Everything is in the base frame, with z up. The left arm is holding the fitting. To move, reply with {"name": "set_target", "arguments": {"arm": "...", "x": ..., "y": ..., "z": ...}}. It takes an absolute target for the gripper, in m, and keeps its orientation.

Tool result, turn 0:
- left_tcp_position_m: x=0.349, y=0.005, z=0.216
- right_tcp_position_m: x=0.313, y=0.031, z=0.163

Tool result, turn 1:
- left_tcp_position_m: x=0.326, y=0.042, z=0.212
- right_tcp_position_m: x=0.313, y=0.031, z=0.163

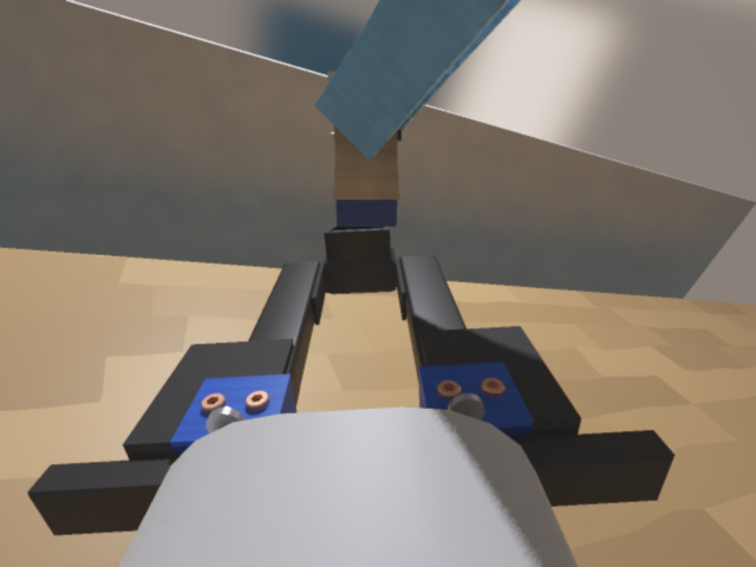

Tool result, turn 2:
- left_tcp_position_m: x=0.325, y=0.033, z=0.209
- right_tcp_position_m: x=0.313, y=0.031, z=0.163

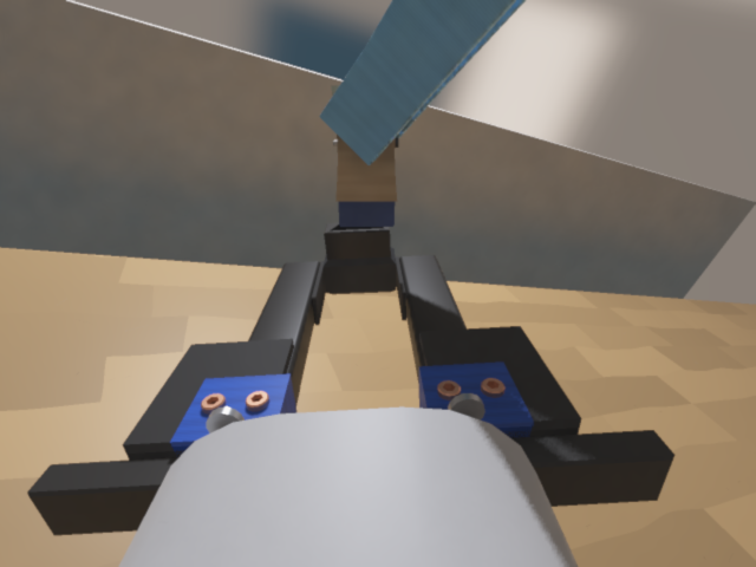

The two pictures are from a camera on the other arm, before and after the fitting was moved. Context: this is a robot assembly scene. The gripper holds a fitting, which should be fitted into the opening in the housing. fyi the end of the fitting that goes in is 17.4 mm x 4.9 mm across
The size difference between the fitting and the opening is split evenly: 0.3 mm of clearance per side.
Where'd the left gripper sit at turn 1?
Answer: x=0.326, y=0.042, z=0.212
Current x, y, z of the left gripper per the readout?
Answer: x=0.325, y=0.033, z=0.209
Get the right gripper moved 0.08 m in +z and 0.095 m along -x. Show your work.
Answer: Now at x=0.313, y=0.031, z=0.163
Move by x=-0.095, y=0.000, z=0.080
x: 0.313 - 0.095 = 0.218
y: 0.031 + 0.000 = 0.031
z: 0.163 + 0.080 = 0.243
So: {"name": "set_target", "arguments": {"arm": "right", "x": 0.218, "y": 0.031, "z": 0.243}}
